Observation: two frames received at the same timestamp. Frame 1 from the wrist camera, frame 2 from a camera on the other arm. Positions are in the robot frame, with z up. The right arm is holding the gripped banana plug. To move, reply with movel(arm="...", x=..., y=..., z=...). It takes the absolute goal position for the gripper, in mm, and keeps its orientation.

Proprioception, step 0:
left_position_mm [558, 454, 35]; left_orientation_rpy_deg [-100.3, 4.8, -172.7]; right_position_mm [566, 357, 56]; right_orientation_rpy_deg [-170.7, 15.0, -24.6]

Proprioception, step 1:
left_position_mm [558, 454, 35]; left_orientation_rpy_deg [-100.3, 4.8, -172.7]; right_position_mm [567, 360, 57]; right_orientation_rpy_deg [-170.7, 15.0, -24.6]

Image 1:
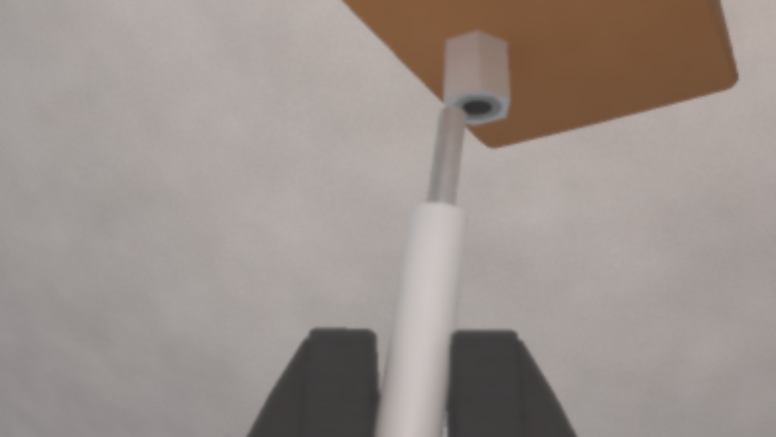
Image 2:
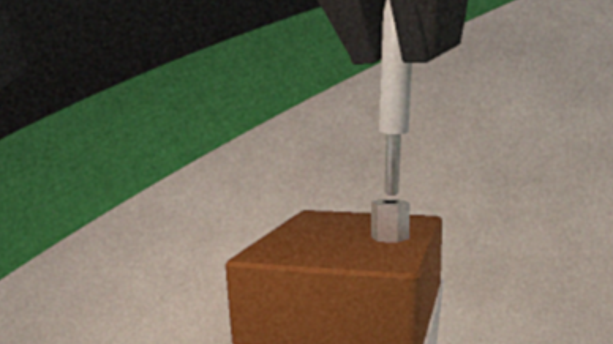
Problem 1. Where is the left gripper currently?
[558, 454, 35]

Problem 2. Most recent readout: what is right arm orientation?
[-170.7, 15.0, -24.6]
